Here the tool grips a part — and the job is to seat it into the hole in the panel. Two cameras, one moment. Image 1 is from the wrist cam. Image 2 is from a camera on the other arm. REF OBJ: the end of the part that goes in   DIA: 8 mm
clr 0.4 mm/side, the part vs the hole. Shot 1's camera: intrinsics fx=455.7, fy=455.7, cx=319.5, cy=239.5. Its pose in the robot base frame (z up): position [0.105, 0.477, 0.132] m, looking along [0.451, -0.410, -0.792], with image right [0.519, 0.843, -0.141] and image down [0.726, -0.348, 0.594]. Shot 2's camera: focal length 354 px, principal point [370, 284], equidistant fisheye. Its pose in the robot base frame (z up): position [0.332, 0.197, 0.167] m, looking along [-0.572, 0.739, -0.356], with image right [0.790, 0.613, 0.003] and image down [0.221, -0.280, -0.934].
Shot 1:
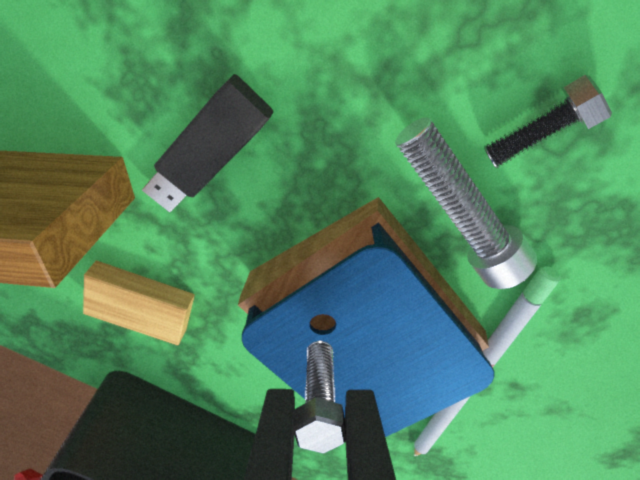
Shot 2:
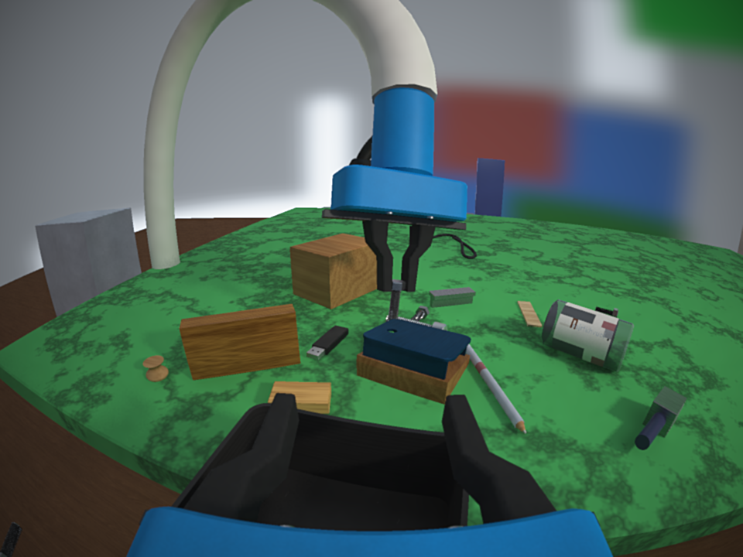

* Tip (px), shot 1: [320, 349]
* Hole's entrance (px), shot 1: [322, 324]
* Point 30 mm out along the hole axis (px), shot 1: [323, 399]
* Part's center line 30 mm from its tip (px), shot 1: [319, 437]
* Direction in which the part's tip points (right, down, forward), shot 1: [0.00, -0.51, 0.86]
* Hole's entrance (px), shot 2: [392, 330]
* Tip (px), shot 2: [392, 317]
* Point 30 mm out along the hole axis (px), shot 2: [396, 294]
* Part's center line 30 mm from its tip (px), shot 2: [397, 281]
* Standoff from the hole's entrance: 11 mm
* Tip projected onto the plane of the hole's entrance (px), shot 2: [391, 330]
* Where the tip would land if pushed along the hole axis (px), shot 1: [320, 325]
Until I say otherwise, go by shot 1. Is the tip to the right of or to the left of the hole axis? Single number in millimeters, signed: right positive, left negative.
-1
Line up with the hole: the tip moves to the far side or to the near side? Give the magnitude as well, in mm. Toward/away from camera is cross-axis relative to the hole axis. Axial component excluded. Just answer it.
0 mm
